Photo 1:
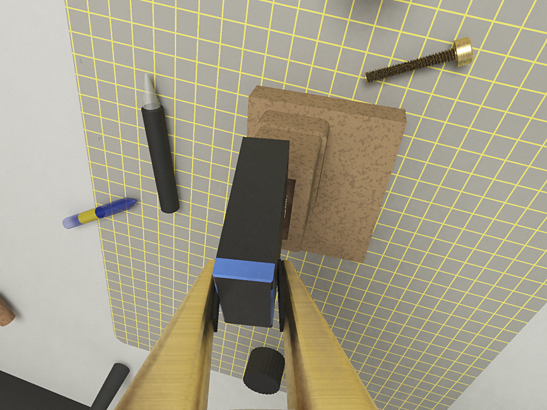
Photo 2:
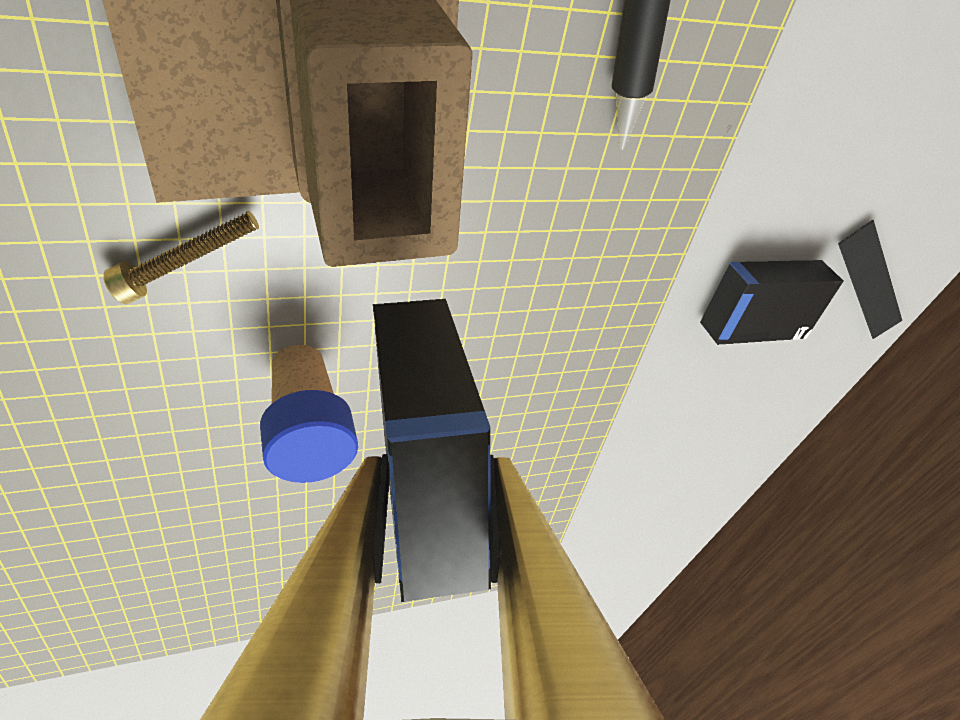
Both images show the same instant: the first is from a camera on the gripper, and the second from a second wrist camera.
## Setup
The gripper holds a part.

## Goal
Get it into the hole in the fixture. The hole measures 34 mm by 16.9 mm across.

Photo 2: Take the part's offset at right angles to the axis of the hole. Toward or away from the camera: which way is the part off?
Away from the camera
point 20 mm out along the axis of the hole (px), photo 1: (262, 236)
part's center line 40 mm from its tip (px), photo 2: (436, 487)

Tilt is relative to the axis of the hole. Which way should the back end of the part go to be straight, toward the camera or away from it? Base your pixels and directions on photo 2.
Away from the camera, by 18°.

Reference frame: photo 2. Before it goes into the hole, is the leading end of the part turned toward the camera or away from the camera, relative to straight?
away
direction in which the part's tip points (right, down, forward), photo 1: [0.11, -0.80, 0.60]

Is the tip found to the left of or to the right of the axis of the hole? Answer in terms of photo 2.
left

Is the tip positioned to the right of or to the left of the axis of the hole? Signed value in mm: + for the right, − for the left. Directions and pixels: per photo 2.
-10.0
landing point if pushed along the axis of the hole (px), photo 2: (390, 298)

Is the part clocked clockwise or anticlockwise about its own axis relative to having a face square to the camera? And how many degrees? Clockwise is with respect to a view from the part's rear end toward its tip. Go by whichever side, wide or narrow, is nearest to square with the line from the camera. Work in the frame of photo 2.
clockwise, 7 degrees

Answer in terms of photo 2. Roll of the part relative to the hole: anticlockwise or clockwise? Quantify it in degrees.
anticlockwise, 2 degrees

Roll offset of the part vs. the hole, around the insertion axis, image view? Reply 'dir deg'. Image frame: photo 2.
ccw 2
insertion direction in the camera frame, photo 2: [-0.28, -0.68, 0.68]
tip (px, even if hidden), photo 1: (266, 171)
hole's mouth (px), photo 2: (392, 166)
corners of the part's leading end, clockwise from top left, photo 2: (375, 305), (443, 299), (447, 427), (386, 433)
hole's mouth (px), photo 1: (272, 208)
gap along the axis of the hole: 24.3 mm
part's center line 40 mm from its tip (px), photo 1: (250, 276)
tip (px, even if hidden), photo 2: (413, 369)
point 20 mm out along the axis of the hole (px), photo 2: (414, 219)
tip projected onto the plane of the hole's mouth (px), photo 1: (281, 139)

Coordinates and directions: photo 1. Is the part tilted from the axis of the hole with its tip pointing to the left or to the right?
left

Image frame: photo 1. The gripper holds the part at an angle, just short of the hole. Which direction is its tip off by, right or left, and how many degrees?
Left, 11 degrees
